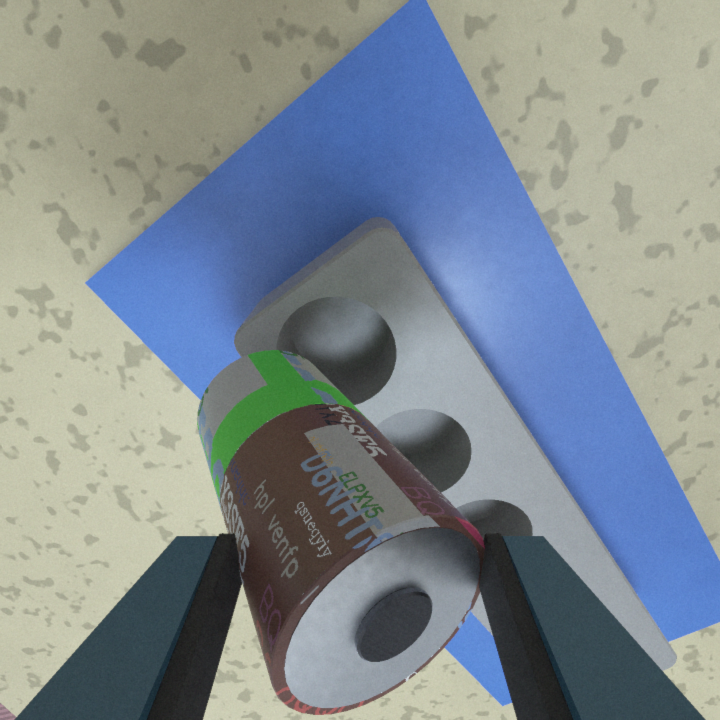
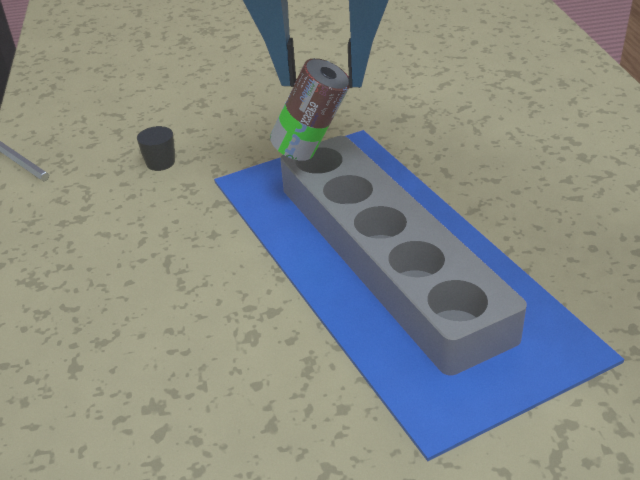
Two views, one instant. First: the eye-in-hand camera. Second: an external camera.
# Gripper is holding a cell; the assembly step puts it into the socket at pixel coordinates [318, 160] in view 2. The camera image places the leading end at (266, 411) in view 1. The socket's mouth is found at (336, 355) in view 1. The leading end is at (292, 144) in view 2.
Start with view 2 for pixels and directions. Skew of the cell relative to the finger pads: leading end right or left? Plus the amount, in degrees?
26.9° left

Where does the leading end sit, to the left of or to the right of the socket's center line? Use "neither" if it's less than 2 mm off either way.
Left

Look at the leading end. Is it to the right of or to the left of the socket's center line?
Left

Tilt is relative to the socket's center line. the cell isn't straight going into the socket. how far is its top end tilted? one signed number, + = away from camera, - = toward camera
-5.6°

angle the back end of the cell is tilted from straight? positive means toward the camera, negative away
+5.6°

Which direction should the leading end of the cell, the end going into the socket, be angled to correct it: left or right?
right

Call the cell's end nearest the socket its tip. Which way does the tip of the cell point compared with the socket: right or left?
Left

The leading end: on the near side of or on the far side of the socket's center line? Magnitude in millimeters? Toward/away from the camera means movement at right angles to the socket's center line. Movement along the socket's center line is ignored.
4.5 mm to the near side
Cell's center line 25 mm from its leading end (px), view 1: (300, 468)
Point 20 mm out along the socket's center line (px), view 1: (332, 388)
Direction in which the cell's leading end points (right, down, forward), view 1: [-0.45, -0.36, 0.82]
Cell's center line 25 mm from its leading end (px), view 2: (306, 116)
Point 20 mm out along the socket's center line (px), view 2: (317, 135)
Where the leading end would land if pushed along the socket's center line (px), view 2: (294, 165)
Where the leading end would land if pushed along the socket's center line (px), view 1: (278, 380)

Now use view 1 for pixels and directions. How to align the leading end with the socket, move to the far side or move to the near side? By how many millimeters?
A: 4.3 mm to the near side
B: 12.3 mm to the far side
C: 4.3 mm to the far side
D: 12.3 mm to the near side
D

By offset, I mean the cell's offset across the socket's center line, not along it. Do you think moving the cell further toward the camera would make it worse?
No

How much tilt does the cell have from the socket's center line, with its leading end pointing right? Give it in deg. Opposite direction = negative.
-25.7

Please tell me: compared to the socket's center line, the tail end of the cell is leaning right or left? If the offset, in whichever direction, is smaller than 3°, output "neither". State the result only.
Right
